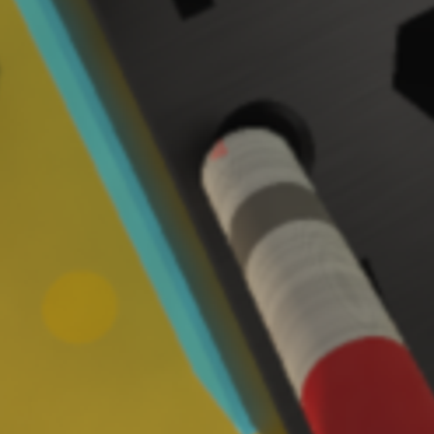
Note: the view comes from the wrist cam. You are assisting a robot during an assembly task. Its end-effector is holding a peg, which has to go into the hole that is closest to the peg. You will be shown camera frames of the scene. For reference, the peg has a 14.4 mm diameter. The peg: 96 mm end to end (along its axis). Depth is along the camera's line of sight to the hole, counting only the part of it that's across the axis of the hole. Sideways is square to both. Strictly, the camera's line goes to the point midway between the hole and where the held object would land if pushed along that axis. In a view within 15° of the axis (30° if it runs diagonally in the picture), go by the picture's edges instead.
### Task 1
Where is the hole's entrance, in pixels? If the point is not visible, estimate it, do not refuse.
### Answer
(263, 155)

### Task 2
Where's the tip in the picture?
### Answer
(247, 169)

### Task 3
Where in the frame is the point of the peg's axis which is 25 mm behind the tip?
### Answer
(296, 263)

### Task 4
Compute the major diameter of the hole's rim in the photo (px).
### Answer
91

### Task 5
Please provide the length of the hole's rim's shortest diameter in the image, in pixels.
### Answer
84

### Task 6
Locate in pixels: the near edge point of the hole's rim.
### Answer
(224, 137)

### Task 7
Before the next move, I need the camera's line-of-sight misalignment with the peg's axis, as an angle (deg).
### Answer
35.4

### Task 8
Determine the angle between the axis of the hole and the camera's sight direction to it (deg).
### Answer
20.6

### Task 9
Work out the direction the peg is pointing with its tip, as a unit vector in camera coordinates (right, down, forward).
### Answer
[-0.10, -0.52, 0.85]

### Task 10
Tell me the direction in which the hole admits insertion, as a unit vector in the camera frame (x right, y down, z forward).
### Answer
[-0.11, -0.17, 0.98]

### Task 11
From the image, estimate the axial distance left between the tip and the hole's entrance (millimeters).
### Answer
5.1

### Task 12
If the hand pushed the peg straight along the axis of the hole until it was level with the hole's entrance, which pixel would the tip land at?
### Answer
(237, 164)

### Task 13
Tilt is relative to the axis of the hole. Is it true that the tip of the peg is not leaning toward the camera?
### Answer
No

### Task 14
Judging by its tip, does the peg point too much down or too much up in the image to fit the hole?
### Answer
up

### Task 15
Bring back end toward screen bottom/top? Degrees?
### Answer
Toward screen top, 19.6°

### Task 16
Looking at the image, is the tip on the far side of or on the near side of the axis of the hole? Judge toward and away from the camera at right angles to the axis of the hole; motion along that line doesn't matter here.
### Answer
near side

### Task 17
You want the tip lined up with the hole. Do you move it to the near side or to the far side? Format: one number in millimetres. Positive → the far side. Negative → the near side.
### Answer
3.2

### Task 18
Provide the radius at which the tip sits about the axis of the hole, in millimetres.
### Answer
4.5
